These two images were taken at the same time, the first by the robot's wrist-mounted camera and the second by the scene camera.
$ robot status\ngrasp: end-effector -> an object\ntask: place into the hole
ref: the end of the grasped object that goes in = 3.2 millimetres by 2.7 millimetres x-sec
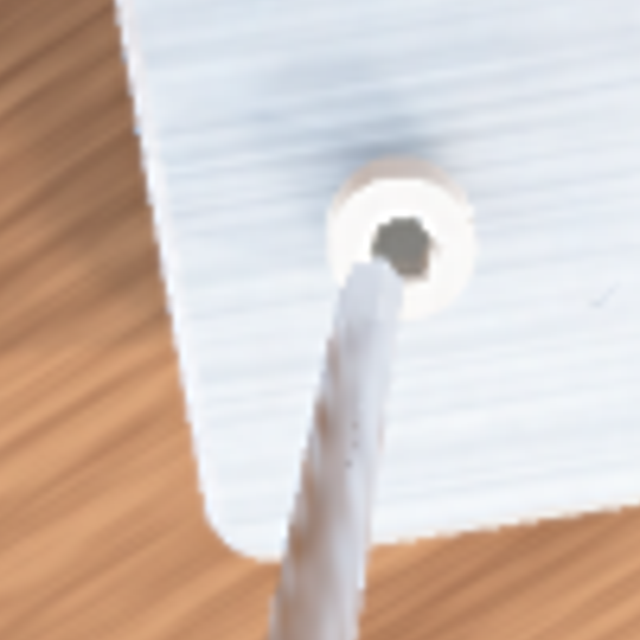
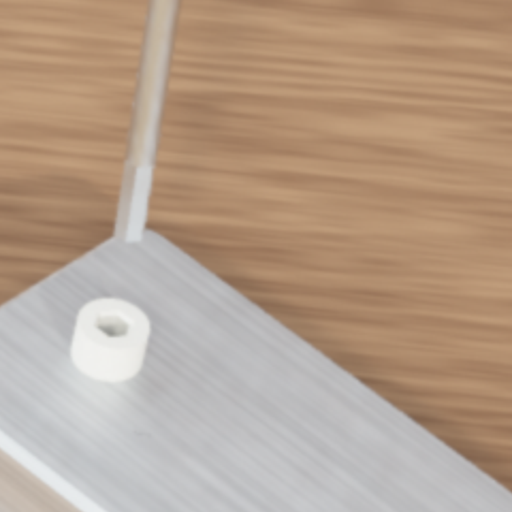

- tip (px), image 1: [372, 287]
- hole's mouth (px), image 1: [402, 249]
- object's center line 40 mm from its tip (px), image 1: [319, 589]
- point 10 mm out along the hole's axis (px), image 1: [406, 302]
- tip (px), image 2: [128, 234]
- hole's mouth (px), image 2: [114, 323]
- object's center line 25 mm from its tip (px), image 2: [159, 34]
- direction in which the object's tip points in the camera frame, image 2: [-0.23, 0.71, 0.67]
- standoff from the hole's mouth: 11.0 mm
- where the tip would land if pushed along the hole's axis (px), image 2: [111, 310]
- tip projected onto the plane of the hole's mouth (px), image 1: [369, 229]
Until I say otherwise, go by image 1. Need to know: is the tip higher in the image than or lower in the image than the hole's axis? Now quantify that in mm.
higher, 1.0 mm
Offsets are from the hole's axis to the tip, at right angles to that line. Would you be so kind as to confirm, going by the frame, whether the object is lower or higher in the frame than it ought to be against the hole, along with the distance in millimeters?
Higher, 1.0 mm
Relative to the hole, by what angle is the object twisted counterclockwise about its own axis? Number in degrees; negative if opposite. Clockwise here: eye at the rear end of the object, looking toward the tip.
-1.4
